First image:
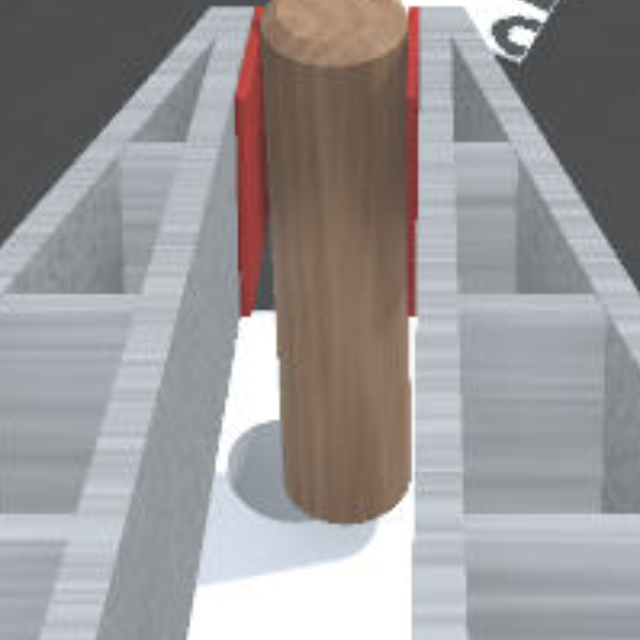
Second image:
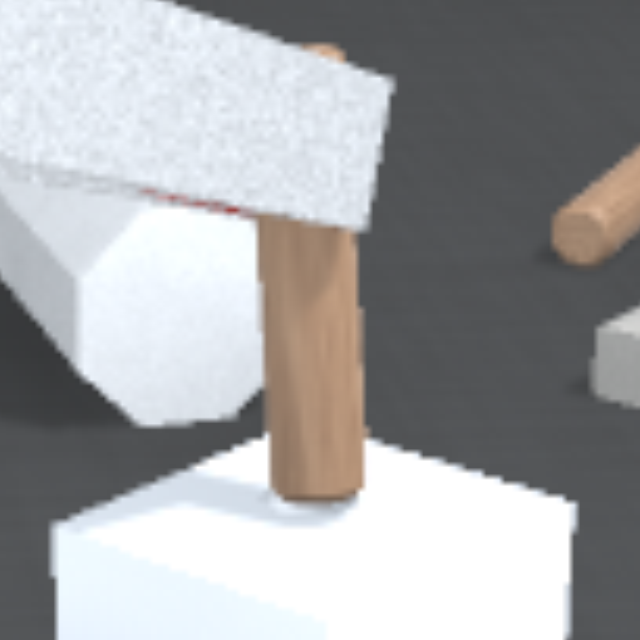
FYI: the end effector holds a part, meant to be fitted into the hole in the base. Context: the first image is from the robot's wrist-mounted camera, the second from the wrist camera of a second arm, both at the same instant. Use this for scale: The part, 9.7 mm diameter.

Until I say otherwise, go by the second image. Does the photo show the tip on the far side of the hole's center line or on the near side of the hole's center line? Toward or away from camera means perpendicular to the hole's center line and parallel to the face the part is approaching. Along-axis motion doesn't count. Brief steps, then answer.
The second image: tip at [320, 496], hole at [310, 497]
The first image: tip at [347, 484], hole at [290, 470]
Let g be the gap along the axis, d the offset away from the second image's camera, and s the offset to the right in the second image
s ≈ 1.0 mm
In the second image it looks 0.1 mm out along the axis: 0.93 g + 0.38 d = 0.1
In the first image it looks 4.5 mm across the axis (right is positive): -0.81 d + 0.58 s = 4.5
Solving: g = 2.1 mm, d = -4.8 mm
Answer: near side
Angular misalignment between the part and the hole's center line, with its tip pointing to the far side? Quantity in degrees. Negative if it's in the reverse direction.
-9
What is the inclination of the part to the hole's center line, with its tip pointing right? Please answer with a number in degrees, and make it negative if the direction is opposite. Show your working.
Tip at [320, 496]
20 mm back along its center line: [309, 299]
If it were straight, that would be at [325, 307]
The difference has a component of 16.0 px left
At about 10.19 px/mm, that's 16.0 / 10.19 = 1.6 mm
Its tail end leans asin(1.6 / 20) = 5° that way, so its tip points right
Answer: 5
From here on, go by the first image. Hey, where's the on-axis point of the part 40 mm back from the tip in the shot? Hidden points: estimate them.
[335, 64]
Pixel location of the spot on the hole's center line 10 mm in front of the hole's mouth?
[308, 382]
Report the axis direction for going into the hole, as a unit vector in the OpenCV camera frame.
[-0.17, 0.79, 0.58]
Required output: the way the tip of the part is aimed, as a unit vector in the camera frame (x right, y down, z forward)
[0.00, 0.83, 0.55]
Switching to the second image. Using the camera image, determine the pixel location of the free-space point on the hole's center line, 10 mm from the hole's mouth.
[313, 405]
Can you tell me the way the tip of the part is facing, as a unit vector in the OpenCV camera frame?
[0.09, 0.96, 0.26]
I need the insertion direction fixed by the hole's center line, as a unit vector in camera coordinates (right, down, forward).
[0.03, 0.91, 0.42]
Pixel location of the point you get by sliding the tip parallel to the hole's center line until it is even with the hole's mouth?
[319, 515]
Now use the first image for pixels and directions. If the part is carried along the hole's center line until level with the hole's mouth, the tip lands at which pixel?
[343, 502]
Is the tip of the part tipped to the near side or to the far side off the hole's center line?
near side
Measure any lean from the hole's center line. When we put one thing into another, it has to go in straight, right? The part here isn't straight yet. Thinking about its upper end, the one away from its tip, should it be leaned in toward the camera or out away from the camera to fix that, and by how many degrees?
In toward the camera, 2 degrees.
